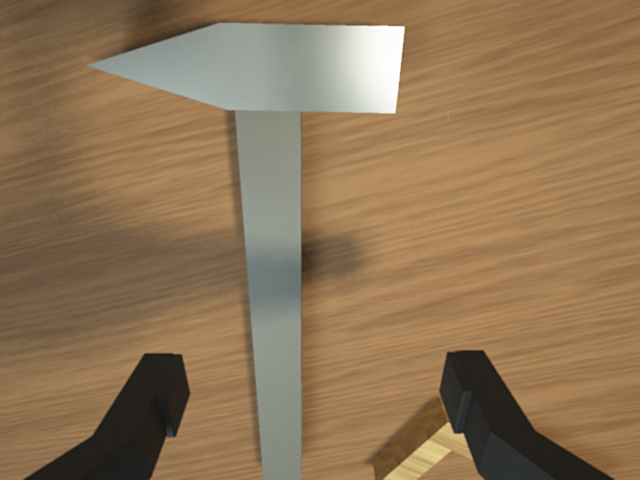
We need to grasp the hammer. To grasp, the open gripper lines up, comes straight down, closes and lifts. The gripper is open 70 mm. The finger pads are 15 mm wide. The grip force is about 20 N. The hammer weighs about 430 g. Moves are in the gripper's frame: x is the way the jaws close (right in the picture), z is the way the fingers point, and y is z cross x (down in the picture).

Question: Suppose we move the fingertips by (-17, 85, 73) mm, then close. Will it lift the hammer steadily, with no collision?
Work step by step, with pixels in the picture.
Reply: Open fingertips: (217, 385) and (347, 383)
Their height above the table: 8 mm
Way in: clear.
The fingers overlap it by 11 mm from their tips.
Width at the pads: 22 mm
Once gripped, the pads press on it head-on.
Weight: about 430 g
Center of mass: (278, 114), 141 mm horizontally from the middle of where it's gripped
That's more twist than the pads can resist.
Answer: No.

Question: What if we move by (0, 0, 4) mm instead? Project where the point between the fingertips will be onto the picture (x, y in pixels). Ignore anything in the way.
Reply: (315, 360)

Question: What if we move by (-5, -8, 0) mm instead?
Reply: (295, 351)
